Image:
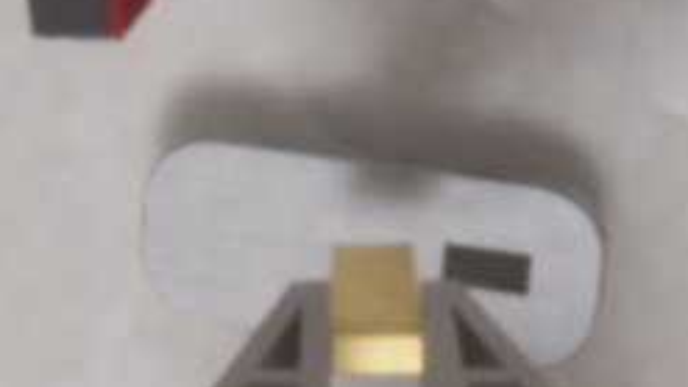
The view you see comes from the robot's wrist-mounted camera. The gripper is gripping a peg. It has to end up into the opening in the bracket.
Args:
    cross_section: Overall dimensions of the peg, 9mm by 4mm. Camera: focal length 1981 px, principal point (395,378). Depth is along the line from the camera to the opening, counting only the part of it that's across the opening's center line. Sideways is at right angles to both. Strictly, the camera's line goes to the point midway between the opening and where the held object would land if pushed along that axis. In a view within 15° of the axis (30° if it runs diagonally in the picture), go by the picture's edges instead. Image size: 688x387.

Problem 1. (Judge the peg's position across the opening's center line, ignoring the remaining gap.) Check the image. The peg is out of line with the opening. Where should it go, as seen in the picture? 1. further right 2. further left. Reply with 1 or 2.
1
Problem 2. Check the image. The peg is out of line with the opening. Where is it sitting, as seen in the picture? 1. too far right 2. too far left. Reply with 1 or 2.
2
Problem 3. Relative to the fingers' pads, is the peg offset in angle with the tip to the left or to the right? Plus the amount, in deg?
0 degrees
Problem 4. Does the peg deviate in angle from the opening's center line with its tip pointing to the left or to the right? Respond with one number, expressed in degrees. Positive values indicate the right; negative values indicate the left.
-12
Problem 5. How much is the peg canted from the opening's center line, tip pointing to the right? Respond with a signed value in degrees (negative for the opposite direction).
-12
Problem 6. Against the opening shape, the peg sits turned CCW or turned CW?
CCW
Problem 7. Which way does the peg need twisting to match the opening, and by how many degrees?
Clockwise, 5°
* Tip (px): (371,259)
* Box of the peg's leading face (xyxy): [330, 242, 412, 276]
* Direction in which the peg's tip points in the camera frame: [-0.03, -0.40, 0.92]
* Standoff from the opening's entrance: 9.2 mm
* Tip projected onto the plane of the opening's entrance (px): (388,233)
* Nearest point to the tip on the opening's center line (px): (473,297)
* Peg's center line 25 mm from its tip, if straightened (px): (320,341)
